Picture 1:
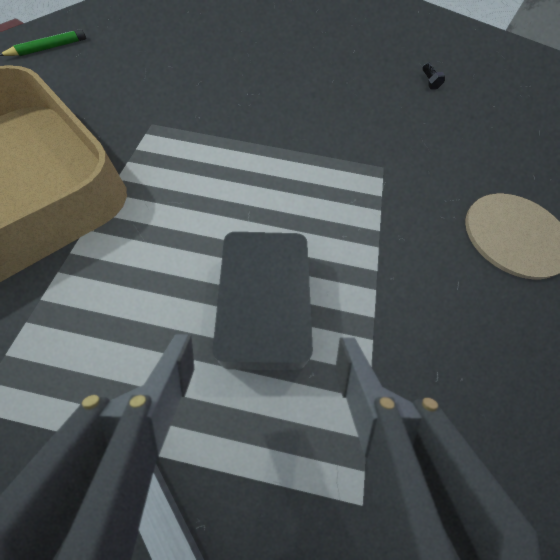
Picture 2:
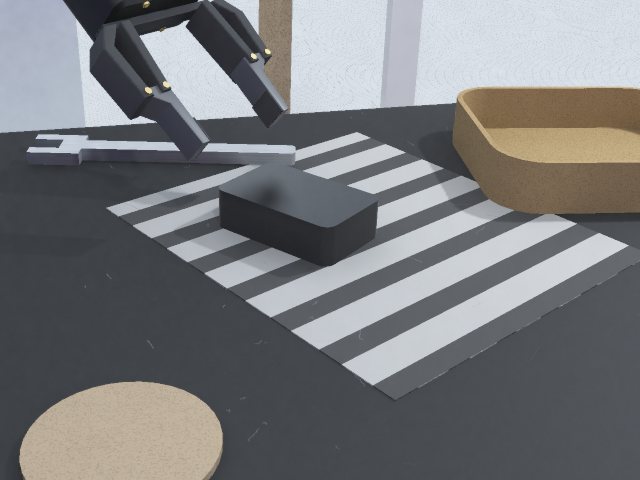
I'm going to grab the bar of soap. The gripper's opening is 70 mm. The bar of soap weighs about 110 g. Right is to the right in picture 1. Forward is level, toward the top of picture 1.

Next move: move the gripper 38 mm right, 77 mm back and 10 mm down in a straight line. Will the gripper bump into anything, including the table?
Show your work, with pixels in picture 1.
Path of the gripper's tip: (265, 353) to (354, 549)
Height above the table: 55 mm to 45 mm
Nothing is in the way.
Answer: No
